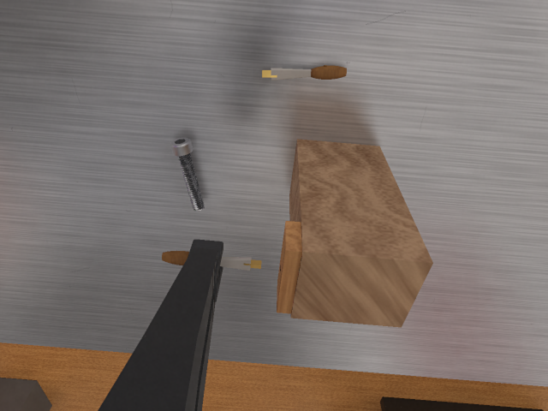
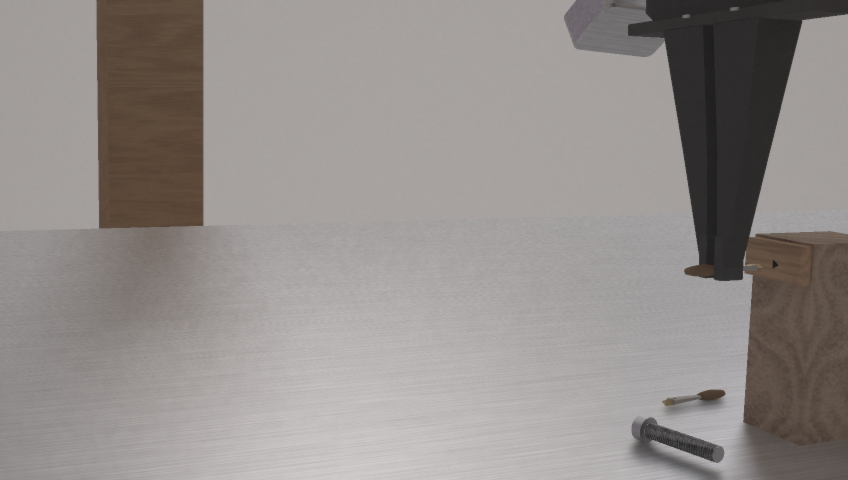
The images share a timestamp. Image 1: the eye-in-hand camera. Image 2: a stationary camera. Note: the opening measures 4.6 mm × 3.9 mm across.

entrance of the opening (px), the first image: (280, 268)
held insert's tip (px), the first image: (261, 265)
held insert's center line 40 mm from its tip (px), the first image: (171, 257)
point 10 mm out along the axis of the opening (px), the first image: (257, 266)
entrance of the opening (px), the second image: (774, 264)
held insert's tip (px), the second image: (760, 267)
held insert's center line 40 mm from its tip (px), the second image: (693, 271)
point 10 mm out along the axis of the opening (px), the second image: (758, 265)
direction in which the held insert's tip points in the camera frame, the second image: [0.91, -0.03, 0.41]
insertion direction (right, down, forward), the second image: [0.91, -0.03, 0.41]
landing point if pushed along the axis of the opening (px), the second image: (774, 266)
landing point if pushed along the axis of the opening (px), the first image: (280, 266)

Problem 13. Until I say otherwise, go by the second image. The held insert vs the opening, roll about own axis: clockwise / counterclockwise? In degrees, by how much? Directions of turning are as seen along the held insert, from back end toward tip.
Can't tell exactly from this view: probably between 2 degrees clockwise and 32 degrees counterclockwise. A closer look or another angle would help.
